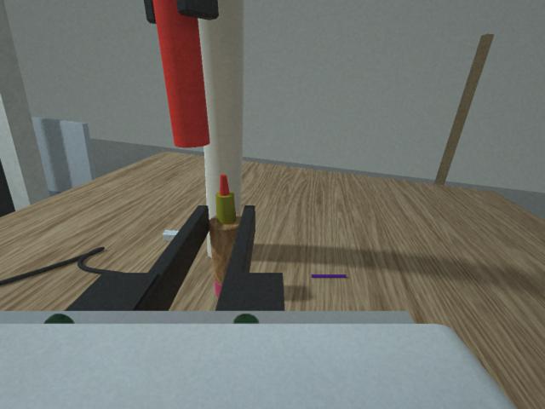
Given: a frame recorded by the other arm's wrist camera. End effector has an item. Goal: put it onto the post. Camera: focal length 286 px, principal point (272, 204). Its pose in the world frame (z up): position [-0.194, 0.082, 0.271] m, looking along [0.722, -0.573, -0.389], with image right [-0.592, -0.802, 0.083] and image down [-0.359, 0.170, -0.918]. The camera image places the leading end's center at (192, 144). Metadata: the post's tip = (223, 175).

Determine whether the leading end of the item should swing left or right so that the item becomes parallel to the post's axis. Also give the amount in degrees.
left, 0.6°

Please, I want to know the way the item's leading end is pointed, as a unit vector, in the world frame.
[-0.06, -0.08, -1.00]

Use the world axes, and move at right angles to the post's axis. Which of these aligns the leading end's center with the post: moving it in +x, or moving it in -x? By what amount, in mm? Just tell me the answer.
+x, 2.6 mm

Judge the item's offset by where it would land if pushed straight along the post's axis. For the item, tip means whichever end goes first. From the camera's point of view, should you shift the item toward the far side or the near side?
The far side

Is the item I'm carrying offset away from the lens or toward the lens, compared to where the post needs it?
It's offset toward the lens.

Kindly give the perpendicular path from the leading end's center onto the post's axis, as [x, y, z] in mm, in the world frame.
[2.6, -13.5, 0.9]

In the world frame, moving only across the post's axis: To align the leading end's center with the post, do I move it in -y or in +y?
-y
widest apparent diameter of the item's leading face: 36 px
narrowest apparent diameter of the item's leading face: 6 px
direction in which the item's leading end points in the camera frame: [0.01, 0.92, 0.39]
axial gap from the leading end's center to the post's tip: 15.9 mm
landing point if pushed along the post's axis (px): (196, 182)
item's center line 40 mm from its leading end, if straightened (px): (179, 24)
